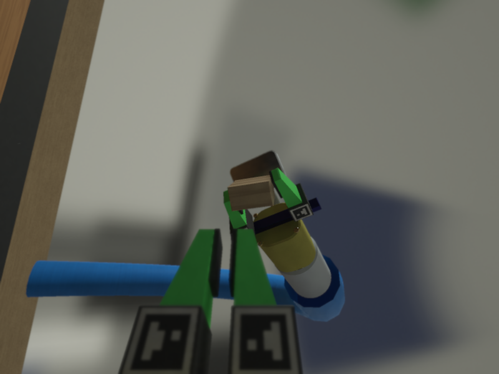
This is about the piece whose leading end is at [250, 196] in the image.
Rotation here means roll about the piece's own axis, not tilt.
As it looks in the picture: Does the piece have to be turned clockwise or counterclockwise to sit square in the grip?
Counterclockwise
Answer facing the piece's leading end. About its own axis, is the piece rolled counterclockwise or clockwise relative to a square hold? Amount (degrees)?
Clockwise, 15 deg
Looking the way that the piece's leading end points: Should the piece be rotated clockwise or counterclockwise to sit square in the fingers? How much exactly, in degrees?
Clockwise, 15 deg
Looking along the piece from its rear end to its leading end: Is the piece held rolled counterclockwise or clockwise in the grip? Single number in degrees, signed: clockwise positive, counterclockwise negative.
-15
